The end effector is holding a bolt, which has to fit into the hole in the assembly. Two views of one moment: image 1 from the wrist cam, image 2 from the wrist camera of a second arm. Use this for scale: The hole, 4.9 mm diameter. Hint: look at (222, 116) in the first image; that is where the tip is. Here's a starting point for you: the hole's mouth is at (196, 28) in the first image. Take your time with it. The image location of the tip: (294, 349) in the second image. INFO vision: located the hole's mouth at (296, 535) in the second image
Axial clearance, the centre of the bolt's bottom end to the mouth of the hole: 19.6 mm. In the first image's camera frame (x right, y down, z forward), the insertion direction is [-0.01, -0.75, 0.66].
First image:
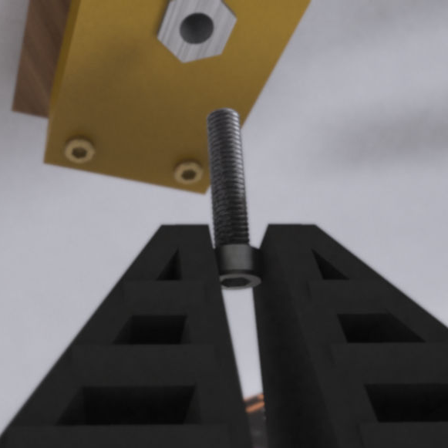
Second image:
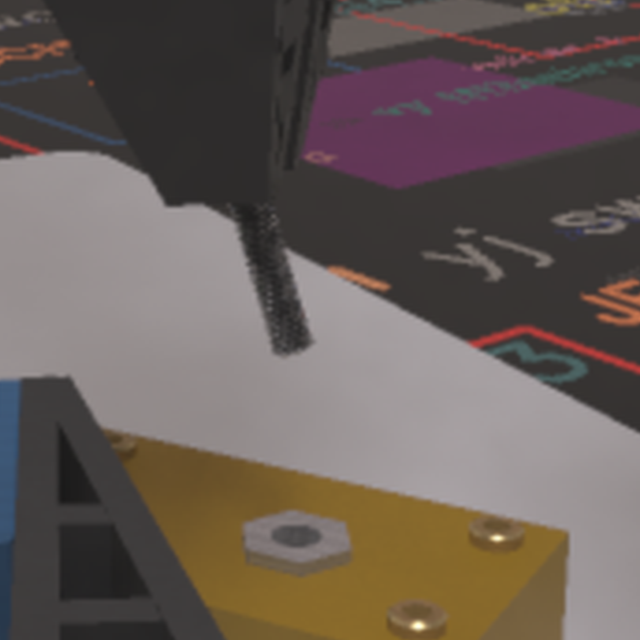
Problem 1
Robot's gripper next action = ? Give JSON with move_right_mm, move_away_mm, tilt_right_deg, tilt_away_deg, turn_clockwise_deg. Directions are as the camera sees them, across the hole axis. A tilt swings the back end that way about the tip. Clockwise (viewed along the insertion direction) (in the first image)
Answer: {"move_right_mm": -1.2, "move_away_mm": -0.7, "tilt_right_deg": 6, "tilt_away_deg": -17, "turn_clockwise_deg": 0}
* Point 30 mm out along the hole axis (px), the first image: (222, 174)
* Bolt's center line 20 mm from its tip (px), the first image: (234, 274)
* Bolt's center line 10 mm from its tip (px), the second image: (263, 248)
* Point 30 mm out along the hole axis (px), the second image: (302, 238)
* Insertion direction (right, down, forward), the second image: [0.01, 0.96, 0.29]
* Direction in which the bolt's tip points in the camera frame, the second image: [0.30, 0.94, 0.18]
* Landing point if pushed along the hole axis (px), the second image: (290, 541)
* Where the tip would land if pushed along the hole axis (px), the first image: (205, 31)
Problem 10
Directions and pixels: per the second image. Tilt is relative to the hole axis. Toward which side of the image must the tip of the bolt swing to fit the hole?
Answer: Left
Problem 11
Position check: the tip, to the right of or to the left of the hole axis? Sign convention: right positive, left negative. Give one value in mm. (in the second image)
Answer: -0.6
